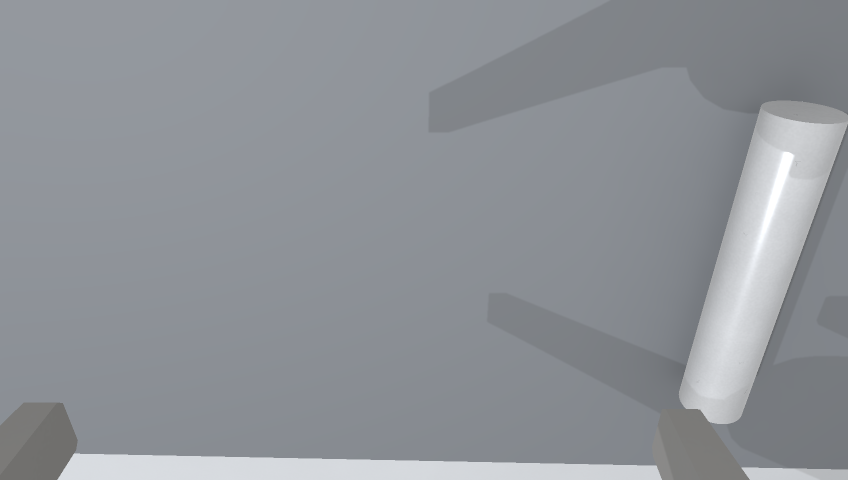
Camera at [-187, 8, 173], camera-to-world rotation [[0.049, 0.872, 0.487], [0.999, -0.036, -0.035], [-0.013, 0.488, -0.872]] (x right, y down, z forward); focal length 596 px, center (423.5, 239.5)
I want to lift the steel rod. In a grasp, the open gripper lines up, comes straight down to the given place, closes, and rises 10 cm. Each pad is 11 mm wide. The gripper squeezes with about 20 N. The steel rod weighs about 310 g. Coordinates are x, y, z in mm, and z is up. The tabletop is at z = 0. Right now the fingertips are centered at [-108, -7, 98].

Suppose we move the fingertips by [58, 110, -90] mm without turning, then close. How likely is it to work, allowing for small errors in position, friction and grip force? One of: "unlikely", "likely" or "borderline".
likely
